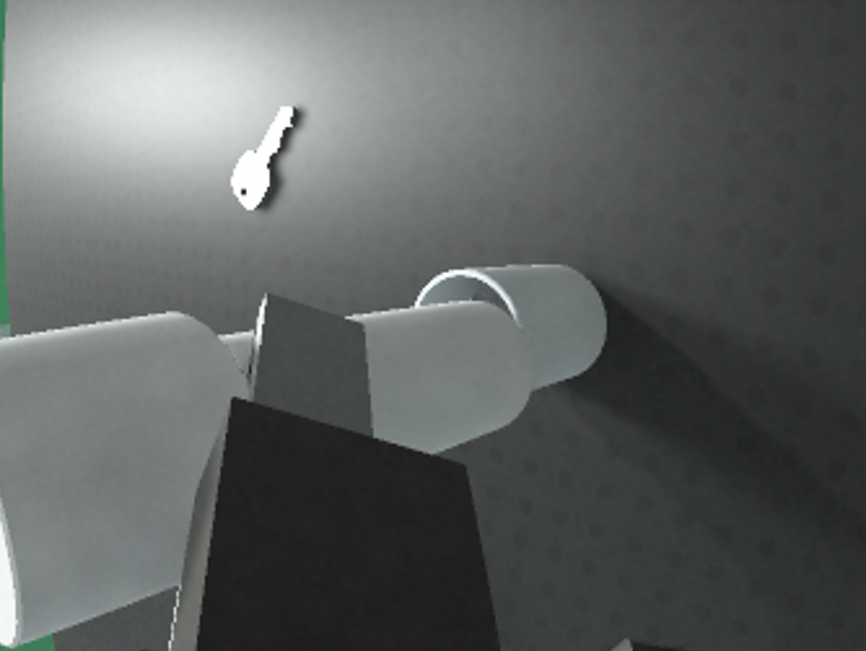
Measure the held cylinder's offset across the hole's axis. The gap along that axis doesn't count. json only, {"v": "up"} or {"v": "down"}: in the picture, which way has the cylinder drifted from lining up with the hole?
{"v": "down"}
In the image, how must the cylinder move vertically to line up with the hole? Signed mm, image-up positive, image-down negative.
+6.2 mm
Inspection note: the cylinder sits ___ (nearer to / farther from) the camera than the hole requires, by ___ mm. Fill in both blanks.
Nearer to, 5.7 mm
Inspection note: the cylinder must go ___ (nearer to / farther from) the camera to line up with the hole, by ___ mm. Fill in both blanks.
Farther from, 5.7 mm
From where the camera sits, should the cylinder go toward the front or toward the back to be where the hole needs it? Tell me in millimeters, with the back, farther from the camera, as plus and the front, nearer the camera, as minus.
+5.7 mm
